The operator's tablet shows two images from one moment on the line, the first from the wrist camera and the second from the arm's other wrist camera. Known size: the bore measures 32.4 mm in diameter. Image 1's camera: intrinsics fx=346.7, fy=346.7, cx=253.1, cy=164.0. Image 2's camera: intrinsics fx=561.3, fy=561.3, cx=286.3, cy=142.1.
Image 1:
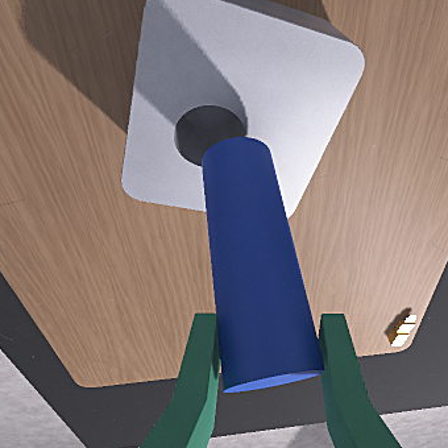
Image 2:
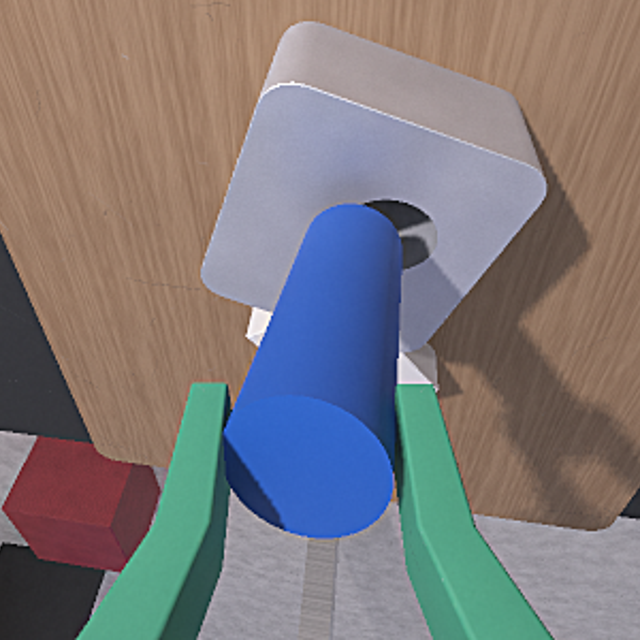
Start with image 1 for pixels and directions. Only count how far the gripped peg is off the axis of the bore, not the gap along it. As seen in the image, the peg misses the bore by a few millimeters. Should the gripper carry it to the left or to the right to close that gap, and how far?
To the left, 11.1 mm
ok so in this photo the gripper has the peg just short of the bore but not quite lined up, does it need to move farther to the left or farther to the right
farther to the left
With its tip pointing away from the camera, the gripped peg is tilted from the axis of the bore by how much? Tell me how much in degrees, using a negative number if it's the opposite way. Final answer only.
-18
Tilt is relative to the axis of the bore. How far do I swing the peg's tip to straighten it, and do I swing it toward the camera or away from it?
18°, away from the camera
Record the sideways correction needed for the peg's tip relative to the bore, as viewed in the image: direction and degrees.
Right, 4°
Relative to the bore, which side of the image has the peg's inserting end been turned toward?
Left
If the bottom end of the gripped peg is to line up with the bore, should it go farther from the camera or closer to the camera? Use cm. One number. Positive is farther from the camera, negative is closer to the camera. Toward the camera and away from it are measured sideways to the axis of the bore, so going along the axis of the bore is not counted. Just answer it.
-0.49
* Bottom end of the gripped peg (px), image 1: [236, 160]
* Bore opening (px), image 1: [210, 138]
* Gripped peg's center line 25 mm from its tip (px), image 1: [245, 210]
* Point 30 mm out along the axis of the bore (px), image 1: [210, 177]
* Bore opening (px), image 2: [387, 237]
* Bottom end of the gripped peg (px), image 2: [352, 249]
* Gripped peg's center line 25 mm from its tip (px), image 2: [343, 291]
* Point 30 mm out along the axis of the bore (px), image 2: [386, 311]
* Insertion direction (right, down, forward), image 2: [0.15, -0.57, 0.81]
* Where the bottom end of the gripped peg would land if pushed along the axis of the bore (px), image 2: [354, 222]
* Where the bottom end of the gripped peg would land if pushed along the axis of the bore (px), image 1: [235, 146]
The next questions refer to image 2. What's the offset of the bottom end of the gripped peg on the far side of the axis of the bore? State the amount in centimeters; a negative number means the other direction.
-0.56
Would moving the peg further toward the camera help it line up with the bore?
No
